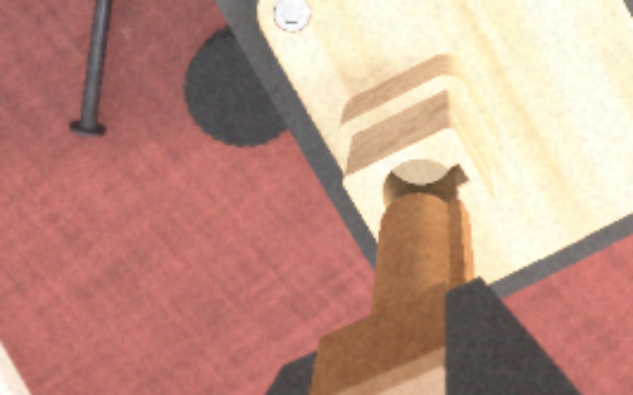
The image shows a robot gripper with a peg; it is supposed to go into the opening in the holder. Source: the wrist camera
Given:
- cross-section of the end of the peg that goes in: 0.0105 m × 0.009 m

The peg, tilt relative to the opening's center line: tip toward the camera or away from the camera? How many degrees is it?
0°
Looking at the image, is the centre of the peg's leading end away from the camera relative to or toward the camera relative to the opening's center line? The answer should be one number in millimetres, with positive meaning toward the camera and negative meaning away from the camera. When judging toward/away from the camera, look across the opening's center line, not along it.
0
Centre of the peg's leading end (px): (418, 229)
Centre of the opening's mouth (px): (419, 194)
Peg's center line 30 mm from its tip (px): (416, 351)
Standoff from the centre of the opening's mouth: 11 mm
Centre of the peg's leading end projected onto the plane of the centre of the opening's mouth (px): (419, 195)
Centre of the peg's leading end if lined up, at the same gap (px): (418, 228)
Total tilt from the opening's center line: 0°
